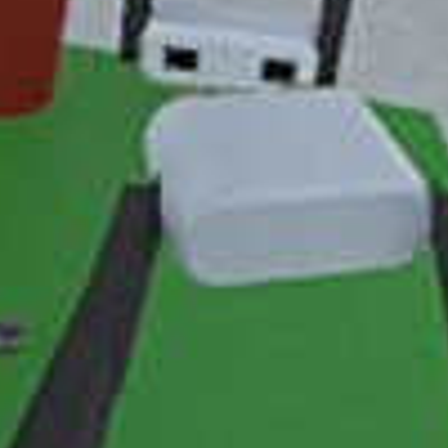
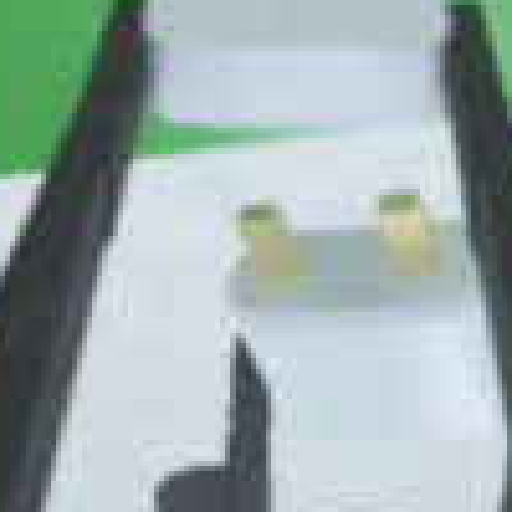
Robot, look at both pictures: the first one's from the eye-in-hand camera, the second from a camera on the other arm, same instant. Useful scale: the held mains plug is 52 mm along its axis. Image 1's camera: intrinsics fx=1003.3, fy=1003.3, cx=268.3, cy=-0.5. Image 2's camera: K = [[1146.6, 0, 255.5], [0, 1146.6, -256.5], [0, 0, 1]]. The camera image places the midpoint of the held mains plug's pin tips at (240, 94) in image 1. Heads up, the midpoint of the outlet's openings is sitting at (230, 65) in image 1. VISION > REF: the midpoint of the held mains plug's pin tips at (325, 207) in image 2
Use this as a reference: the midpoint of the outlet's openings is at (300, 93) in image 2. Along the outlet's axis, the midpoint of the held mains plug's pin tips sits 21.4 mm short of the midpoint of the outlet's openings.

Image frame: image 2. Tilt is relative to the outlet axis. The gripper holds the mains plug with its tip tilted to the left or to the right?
The tip is tilted to the left.
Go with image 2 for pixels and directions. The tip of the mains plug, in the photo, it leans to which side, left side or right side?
left
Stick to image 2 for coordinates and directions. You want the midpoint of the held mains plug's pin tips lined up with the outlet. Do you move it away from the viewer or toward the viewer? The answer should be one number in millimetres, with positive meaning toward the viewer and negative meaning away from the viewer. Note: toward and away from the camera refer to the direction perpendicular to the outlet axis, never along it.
-3.1
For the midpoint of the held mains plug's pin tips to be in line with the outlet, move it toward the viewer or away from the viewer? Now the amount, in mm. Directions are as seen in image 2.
3.1 mm away
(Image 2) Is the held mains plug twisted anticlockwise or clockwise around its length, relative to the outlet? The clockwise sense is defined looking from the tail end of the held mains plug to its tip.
Anticlockwise
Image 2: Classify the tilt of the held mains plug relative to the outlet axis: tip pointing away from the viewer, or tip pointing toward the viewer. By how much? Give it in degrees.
0°
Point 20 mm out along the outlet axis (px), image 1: (222, 103)
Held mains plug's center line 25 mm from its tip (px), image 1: (270, 153)
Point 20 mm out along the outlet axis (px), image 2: (301, 182)
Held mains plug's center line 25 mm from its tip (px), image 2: (367, 302)
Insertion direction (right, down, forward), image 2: [-0.02, -0.84, -0.54]
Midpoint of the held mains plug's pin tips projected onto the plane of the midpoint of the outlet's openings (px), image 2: (326, 111)
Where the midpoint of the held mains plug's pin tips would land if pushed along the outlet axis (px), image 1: (247, 54)
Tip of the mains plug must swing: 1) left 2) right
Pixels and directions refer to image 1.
2
